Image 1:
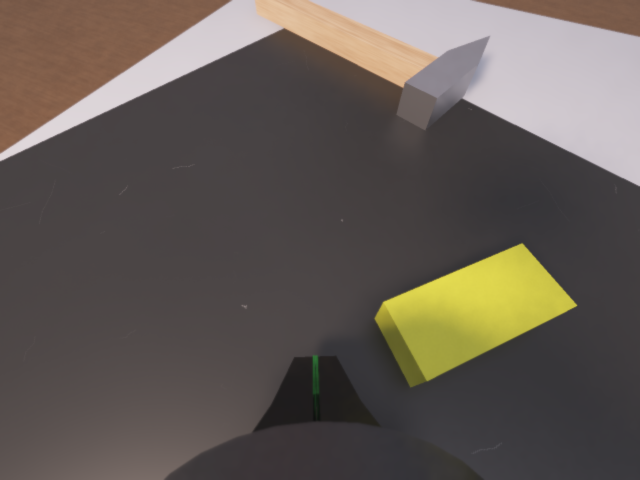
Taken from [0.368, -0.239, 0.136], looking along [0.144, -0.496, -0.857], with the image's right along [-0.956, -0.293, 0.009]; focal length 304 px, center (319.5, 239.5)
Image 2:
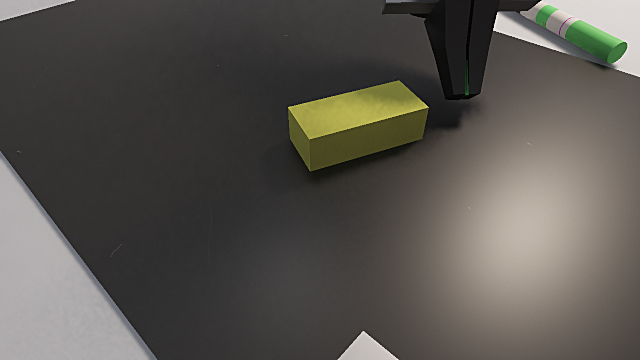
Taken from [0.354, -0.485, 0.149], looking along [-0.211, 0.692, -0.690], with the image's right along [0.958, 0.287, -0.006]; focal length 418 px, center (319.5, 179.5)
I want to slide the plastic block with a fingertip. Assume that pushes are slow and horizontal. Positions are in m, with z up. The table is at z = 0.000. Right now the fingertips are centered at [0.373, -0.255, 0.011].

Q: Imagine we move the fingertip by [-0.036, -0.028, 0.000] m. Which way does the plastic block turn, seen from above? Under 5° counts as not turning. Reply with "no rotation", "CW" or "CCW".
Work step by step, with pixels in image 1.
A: The push goes from [315, 373] to [421, 331].
In image 1, it goes mostly right.
The center of mass is at [468, 312].
The push's line passes through the center of mass.
Pushing right, through the center of mass, slides it with almost no turn.
Answer: no rotation
